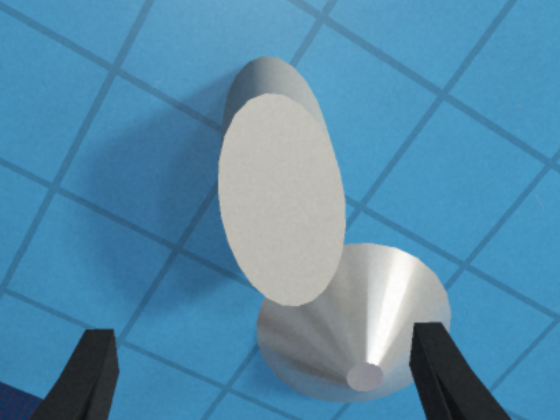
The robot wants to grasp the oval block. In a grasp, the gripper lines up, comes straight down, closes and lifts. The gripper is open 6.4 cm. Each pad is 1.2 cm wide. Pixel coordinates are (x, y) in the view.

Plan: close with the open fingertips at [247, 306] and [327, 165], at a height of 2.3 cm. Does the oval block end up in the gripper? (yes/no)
no
